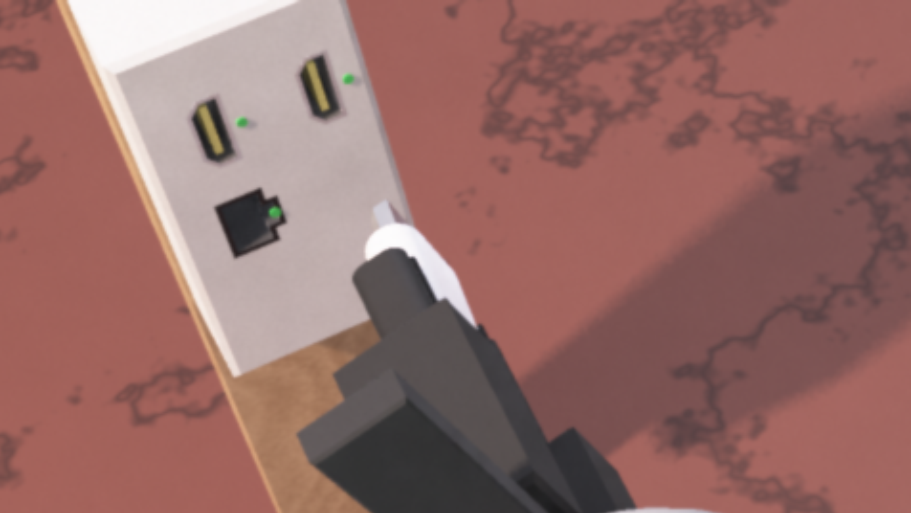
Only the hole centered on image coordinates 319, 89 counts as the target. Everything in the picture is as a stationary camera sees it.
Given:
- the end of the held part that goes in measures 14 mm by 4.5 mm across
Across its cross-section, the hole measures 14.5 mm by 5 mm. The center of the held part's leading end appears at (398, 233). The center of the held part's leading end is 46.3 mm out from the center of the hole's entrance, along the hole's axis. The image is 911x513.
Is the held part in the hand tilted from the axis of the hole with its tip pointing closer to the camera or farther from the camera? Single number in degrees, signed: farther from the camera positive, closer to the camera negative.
+10

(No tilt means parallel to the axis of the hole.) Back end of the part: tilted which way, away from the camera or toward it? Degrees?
Toward the camera, 10°

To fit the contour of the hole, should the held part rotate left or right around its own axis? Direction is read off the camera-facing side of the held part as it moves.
right

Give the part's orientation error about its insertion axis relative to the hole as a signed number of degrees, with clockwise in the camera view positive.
-19°

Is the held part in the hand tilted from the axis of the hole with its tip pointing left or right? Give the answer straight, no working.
right

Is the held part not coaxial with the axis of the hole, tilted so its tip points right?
yes

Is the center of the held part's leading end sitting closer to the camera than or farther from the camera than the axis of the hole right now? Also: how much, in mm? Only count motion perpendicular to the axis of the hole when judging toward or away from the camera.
8.4 mm closer

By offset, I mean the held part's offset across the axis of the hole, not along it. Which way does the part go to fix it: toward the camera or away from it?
Away from the camera, 8.4 mm.

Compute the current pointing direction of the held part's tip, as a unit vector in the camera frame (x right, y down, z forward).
[-0.34, -0.66, 0.67]

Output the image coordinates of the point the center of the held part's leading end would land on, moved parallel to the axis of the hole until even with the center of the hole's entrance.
(298, 59)

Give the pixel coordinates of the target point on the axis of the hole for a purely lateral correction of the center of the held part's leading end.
(419, 262)
